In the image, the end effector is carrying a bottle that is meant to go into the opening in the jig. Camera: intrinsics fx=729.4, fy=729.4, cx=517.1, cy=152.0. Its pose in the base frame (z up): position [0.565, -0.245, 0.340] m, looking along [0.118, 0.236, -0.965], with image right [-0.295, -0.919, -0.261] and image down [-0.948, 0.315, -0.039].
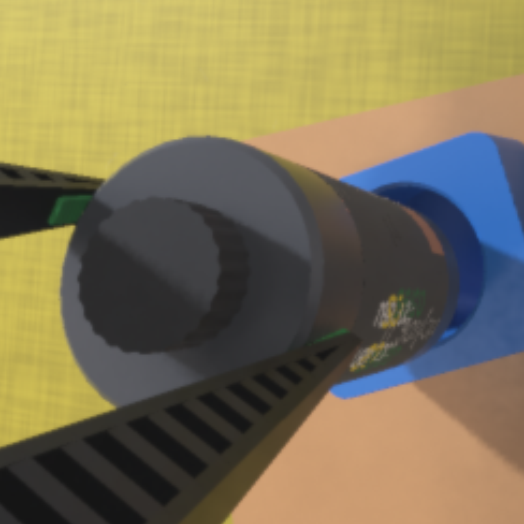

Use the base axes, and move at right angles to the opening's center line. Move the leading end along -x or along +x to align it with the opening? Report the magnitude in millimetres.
4.2 mm +x
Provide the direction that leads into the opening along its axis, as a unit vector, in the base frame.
[0.00, 0.00, -1.00]
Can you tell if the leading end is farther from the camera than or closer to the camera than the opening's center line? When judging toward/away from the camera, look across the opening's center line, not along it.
farther
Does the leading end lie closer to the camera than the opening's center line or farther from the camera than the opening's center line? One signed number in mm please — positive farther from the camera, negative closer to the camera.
+4.3
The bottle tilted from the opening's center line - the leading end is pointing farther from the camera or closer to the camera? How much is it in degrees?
8.3 degrees farther
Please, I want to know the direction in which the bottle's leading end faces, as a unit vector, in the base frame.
[-0.11, 0.15, -0.98]
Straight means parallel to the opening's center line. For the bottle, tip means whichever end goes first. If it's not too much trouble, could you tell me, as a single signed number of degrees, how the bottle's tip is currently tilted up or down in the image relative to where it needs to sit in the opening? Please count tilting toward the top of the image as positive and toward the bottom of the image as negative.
-6.6°
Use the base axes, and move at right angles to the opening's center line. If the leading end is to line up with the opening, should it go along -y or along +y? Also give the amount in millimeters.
4.3 mm -y
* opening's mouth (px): [405, 266]
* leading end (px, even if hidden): [381, 284]
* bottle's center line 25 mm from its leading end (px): [358, 283]
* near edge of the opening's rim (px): [478, 245]
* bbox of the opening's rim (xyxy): [333, 186, 481, 347]
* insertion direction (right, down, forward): [0.26, 0.04, 0.96]
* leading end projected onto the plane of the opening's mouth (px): [399, 279]
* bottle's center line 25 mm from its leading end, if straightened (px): [351, 293]
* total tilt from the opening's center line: 10.6 degrees
